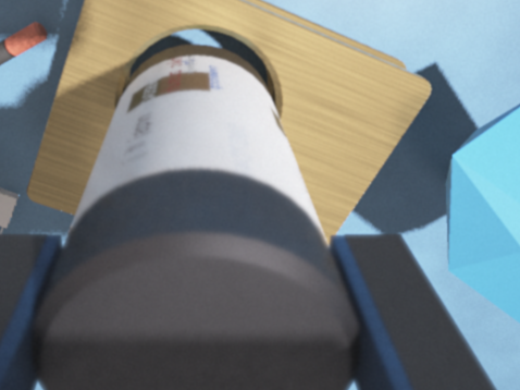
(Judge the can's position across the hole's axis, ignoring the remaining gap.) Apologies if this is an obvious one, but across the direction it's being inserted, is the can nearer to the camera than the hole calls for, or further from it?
further
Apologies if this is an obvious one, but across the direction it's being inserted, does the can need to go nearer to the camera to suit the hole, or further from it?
nearer
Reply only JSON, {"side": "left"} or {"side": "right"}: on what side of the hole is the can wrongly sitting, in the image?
{"side": "left"}
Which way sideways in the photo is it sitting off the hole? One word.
left
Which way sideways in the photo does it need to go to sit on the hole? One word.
right
